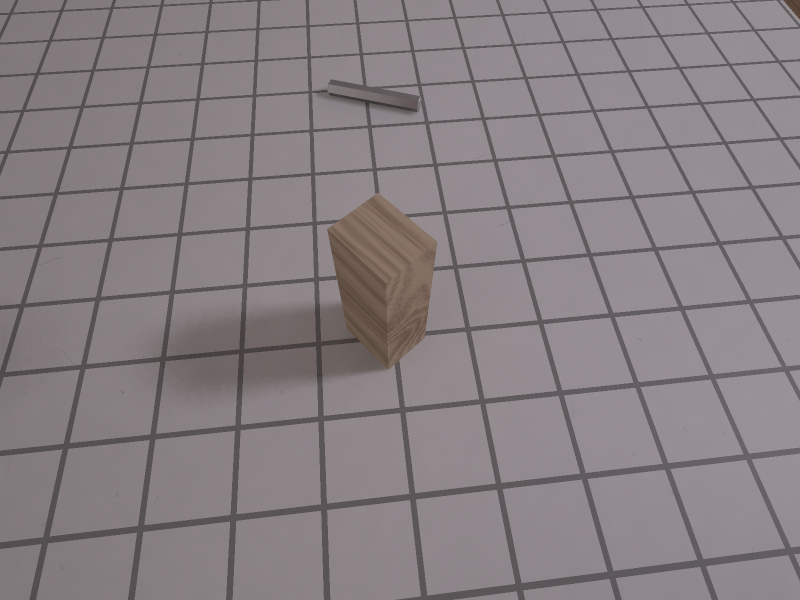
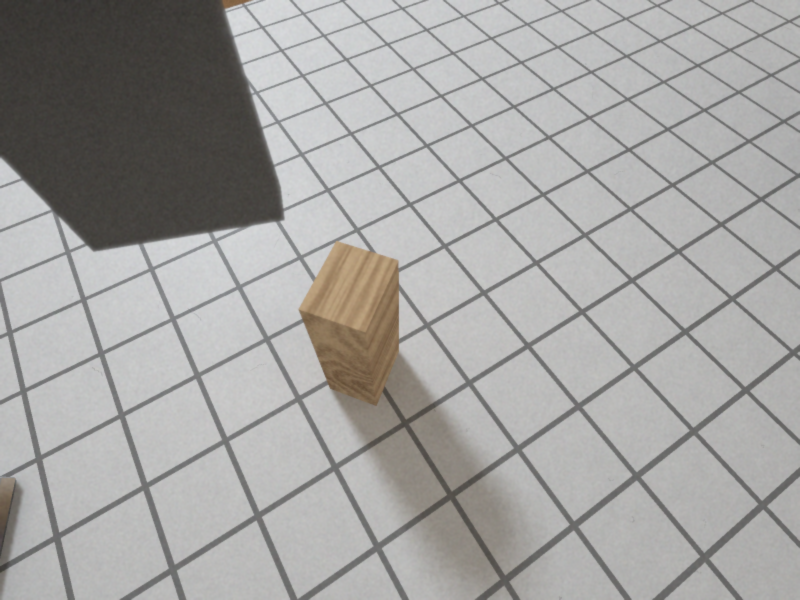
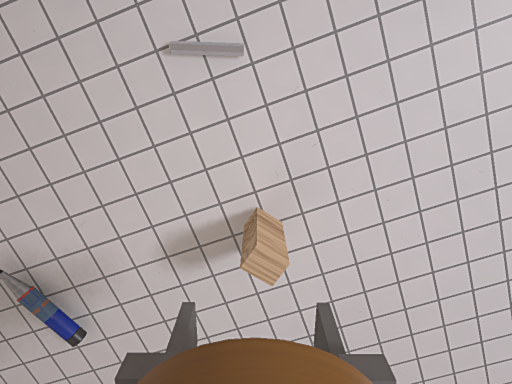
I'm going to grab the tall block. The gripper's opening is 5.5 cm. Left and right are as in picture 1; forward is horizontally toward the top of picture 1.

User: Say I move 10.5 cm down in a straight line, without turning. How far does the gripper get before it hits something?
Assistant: All the way
